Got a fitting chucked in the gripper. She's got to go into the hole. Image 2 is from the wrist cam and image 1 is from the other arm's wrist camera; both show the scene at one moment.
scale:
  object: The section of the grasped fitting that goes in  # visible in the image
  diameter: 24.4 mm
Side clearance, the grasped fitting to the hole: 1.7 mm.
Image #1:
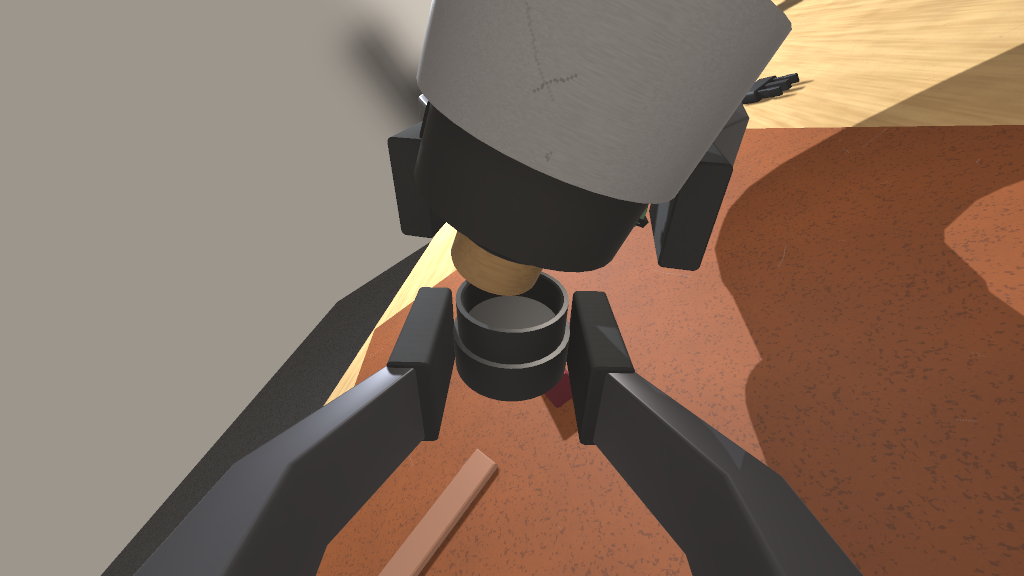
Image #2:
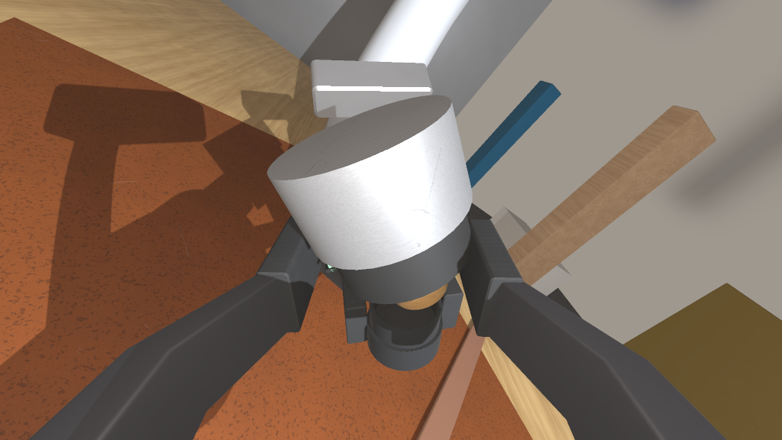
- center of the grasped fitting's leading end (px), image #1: (493, 266)
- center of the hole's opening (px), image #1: (512, 295)
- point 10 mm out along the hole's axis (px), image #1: (513, 264)
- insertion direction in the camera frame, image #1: [-0.02, 0.82, 0.57]
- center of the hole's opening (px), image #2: (405, 300)
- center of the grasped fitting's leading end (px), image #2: (419, 287)
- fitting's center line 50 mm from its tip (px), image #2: (377, 183)
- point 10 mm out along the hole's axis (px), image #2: (406, 283)
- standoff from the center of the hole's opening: 8.4 mm
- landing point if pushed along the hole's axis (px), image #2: (418, 301)
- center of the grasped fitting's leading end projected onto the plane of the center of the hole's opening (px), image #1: (493, 291)

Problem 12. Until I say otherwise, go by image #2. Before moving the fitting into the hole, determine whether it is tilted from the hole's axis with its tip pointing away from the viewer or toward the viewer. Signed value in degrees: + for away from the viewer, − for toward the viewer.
3

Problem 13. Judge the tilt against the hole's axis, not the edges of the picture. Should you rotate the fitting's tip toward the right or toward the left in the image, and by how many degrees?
Toward the left, 20°

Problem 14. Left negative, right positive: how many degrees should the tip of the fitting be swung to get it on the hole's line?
-20°

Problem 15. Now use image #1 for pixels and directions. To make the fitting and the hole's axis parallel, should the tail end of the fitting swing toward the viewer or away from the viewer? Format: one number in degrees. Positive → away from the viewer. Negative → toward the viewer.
4

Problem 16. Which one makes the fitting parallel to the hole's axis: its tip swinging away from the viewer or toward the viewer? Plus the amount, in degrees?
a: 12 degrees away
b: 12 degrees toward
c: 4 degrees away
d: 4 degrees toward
d
